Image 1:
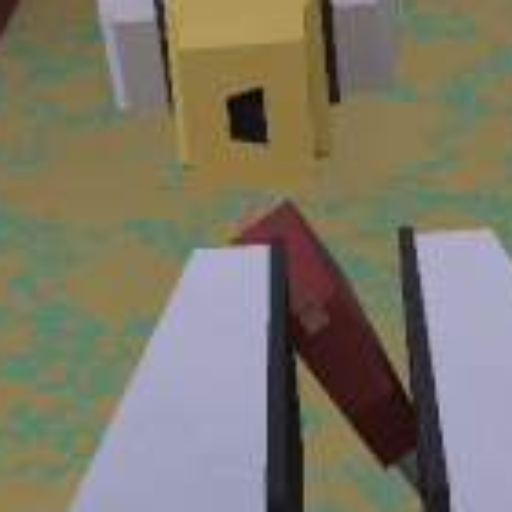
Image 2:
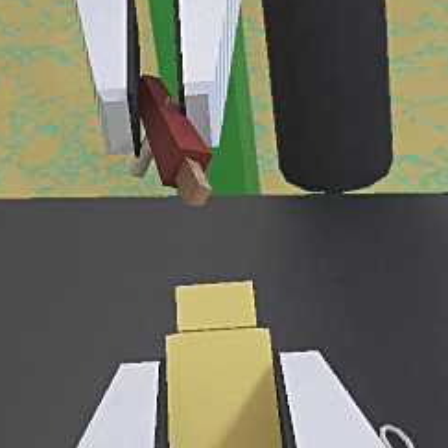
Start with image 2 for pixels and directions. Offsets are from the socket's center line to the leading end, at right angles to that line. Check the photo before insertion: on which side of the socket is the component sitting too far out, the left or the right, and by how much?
The left, 1 mm

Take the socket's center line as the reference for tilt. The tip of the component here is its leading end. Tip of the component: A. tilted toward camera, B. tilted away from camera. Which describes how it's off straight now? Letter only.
A

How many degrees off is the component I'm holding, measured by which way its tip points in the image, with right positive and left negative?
15°
